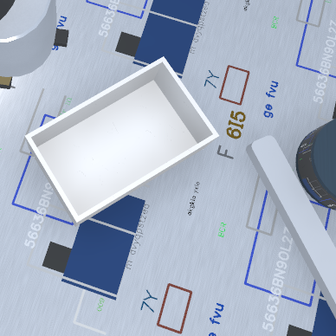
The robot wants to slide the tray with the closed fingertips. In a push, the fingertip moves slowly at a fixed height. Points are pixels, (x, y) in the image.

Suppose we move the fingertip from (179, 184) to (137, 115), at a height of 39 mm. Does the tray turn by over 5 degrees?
Yes
